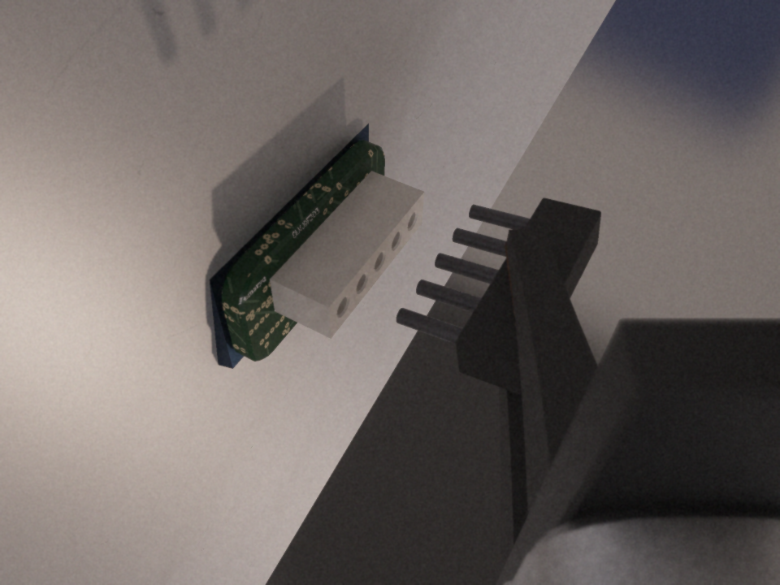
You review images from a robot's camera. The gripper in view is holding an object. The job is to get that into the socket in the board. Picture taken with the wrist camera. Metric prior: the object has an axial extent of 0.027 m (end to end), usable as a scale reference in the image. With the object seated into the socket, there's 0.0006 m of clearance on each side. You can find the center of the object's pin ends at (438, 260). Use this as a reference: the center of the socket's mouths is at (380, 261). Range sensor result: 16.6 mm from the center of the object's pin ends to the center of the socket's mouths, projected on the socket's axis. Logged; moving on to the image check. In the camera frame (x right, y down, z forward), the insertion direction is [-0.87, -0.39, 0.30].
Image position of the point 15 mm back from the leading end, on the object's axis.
(506, 280)
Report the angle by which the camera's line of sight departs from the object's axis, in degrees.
68°
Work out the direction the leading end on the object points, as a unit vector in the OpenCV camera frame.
[-0.86, -0.29, 0.43]
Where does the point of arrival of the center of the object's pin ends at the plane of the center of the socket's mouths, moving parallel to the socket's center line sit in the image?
(368, 230)
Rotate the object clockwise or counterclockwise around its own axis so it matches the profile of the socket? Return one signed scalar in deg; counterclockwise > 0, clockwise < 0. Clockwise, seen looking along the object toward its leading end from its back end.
-3
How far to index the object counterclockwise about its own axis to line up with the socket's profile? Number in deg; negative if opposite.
-3
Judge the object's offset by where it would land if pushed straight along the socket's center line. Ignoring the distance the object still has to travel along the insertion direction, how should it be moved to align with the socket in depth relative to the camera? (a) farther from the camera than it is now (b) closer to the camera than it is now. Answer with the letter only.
a
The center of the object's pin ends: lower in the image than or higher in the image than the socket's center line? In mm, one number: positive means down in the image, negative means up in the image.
-5
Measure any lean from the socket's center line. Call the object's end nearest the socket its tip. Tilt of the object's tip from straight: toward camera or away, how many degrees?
Away, 8°
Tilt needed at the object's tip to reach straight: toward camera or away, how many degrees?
Toward, 8°
